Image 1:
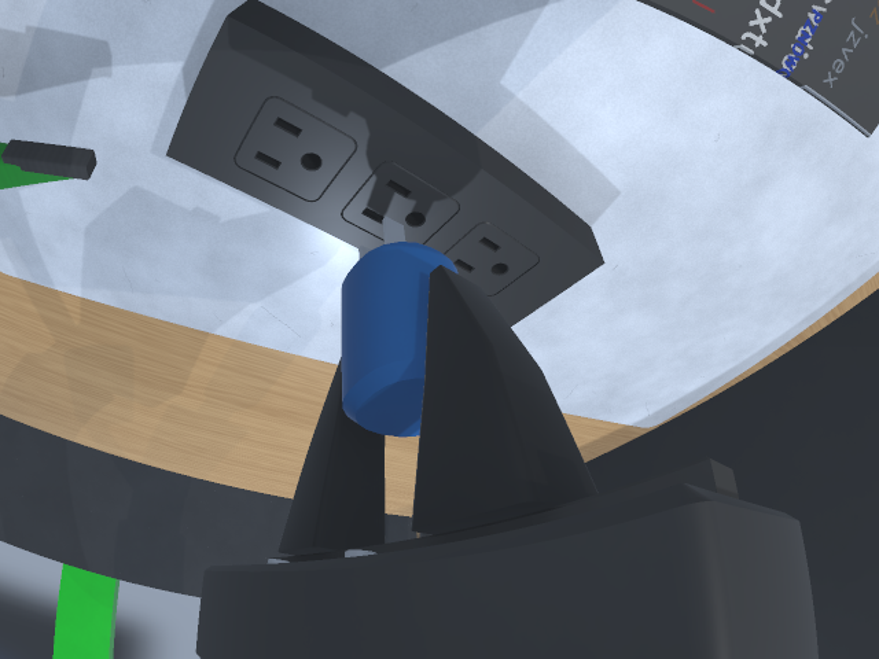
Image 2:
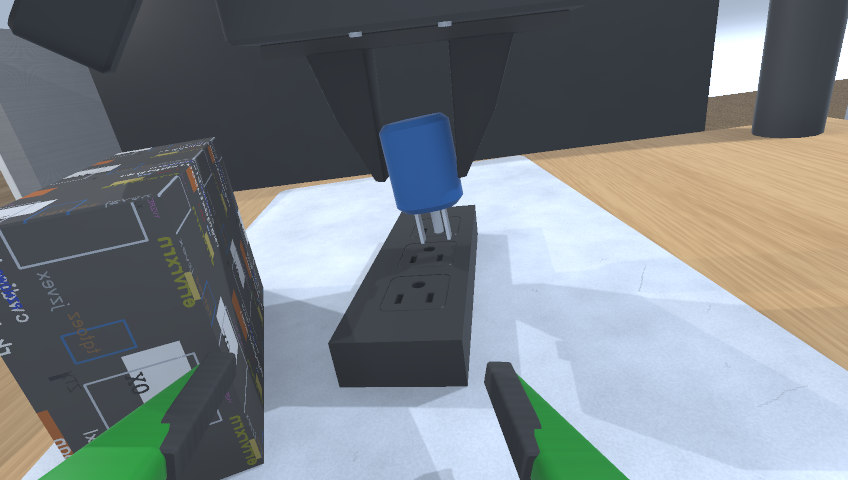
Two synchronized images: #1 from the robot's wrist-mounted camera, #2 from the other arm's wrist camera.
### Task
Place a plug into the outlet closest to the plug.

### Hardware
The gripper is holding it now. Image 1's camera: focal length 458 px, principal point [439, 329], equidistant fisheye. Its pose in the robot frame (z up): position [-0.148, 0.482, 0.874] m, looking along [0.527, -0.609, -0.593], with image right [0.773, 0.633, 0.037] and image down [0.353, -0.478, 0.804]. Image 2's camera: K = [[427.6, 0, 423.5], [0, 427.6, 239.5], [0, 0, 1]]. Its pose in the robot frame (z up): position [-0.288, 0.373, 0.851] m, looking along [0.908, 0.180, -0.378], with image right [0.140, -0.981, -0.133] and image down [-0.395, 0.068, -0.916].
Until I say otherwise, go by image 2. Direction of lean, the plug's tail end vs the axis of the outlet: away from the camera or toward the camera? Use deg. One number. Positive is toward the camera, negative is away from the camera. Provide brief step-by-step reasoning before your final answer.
If it were straight, the plug would be seen about 68° from end-on
It's seen about 72° from end-on
Its tail end leans 72 - 68 = 4° away from the camera, so its tip points toward the camera
Final answer: -4
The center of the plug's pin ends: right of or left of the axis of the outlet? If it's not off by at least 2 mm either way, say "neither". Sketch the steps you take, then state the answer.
Tip at [438, 236], outlet at [427, 253]
Gap along the axis ≈ 7.9 mm
Pushed straight in, it lands at [440, 251]
Its miss has a component of 12.3 px right
Scale that way ≈ 2.03 px/mm
Offset = 12.3 / 2.03 = 6.1 mm
Final answer: Right
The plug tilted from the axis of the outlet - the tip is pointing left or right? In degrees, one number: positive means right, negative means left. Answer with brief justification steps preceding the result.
Tip at [438, 236]
50 mm back along its center line: [415, 133]
If it were straight, that would be at [424, 132]
The difference has a component of 8.9 px left
At about 2.24 px/mm, that's 8.9 / 2.24 = 4.0 mm
Its tail end leans asin(4.0 / 50) = 5° that way, so its tip points right
Final answer: 5
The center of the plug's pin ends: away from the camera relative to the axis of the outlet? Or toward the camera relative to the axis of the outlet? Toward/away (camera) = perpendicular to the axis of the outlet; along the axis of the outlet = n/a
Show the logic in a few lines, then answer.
Image 2: tip at [438, 236], outlet at [427, 253]
Image 1: tip at [394, 243], outlet at [399, 210]
Let g be the gap along the axis, d the offset away from image 2's camera, and s the offset to the right in image 2
s ≈ 6.1 mm
In image 2 it looks 7.8 mm out along the axis: 0.91 g + 0.41 d - 0.01 s = 7.8
In image 1 it looks -1.2 mm across the axis (right is positive): 0.91 d - 0.41 s = -1.2
Solving: g = 8.0 mm, d = 1.4 mm
Final answer: Away
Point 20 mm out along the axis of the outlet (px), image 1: [398, 256]
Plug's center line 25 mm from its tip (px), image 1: [401, 304]
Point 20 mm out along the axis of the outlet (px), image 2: [422, 215]
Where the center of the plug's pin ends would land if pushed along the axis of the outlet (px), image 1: [395, 225]
